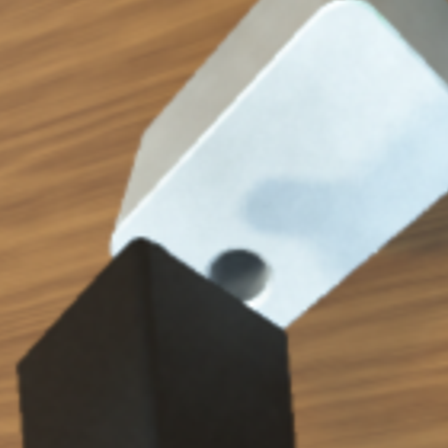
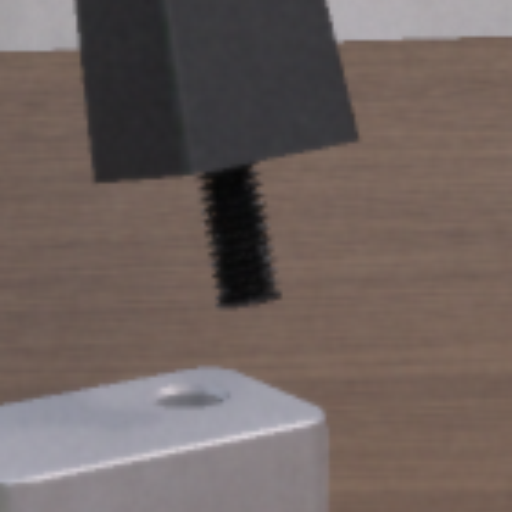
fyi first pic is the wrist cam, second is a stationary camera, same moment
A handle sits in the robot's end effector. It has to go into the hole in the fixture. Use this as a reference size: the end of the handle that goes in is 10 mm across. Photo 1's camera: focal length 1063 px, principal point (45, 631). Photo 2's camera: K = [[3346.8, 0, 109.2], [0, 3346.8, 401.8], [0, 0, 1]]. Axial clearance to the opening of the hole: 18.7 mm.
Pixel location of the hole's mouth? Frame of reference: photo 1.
(238, 280)
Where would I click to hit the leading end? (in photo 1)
(142, 265)
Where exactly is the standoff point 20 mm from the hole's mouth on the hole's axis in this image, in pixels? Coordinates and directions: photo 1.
(228, 346)
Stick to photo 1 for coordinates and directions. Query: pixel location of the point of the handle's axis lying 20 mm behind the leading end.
(149, 350)
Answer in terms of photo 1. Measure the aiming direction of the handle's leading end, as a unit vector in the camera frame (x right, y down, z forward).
[0.00, -0.83, 0.56]
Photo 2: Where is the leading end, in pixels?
(249, 303)
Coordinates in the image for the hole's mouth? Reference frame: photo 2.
(188, 396)
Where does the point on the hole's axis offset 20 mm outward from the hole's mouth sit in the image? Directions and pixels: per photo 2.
(184, 267)
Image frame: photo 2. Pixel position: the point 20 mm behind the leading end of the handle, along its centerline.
(226, 166)
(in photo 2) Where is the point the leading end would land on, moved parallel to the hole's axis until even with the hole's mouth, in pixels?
(252, 427)
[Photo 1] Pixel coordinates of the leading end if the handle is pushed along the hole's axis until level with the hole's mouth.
(157, 206)
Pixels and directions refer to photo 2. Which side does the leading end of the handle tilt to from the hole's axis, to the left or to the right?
right
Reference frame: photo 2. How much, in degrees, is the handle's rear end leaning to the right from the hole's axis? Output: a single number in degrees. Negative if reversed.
-8
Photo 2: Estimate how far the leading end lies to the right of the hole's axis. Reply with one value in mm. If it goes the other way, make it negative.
9.4
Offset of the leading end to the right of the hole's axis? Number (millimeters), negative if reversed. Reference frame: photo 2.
9.4
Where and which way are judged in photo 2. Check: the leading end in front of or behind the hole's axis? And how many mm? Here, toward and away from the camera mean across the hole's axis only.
17.0 mm in front
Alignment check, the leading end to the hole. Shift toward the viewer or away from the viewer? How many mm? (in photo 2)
17.0 mm away
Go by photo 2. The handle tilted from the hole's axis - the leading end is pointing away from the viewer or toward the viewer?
toward
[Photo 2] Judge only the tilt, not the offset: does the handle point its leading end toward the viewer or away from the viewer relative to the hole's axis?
toward
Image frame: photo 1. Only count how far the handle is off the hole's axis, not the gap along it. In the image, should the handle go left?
No
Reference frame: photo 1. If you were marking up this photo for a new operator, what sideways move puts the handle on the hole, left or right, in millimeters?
Right, 16.1 mm
